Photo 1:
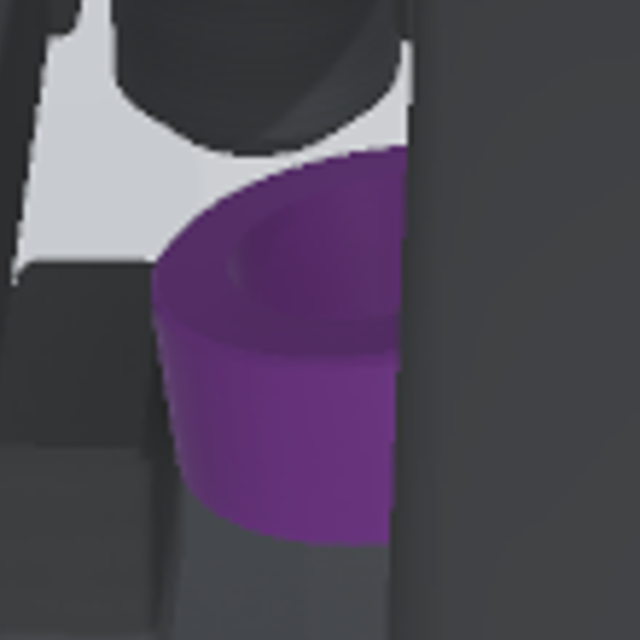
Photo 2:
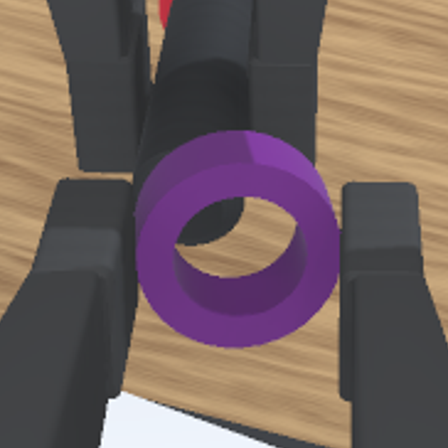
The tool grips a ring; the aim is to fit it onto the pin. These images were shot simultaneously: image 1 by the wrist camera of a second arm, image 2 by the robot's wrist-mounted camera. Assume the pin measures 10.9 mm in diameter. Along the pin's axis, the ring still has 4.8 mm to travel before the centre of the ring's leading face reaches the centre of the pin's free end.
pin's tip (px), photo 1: (256, 107)
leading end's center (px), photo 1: (378, 245)
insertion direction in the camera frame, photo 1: [0.02, -0.92, -0.39]
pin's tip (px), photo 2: (185, 209)
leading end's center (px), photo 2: (233, 220)
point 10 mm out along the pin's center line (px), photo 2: (175, 270)
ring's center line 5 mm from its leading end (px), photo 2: (237, 244)
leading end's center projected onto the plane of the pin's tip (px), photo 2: (236, 192)
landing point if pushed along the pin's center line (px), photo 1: (380, 138)
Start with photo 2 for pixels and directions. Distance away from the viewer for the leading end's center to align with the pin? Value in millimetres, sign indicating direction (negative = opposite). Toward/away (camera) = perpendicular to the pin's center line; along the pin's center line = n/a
2.7
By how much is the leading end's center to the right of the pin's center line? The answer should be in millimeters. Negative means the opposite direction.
4.5
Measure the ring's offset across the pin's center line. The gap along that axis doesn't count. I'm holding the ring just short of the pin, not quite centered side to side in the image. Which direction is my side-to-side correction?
Leftward.
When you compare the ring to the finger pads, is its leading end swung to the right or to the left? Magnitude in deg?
left, 8.4°
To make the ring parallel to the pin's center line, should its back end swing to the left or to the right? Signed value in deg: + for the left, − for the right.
7.2
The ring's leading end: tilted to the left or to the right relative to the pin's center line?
left
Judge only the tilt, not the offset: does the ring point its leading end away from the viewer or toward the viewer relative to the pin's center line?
away
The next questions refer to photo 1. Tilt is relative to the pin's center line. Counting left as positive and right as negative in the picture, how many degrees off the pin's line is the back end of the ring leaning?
-8.0°
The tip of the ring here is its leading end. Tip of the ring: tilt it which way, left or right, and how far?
8.0° to the right
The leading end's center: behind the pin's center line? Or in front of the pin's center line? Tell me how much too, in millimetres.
in front, 2.2 mm
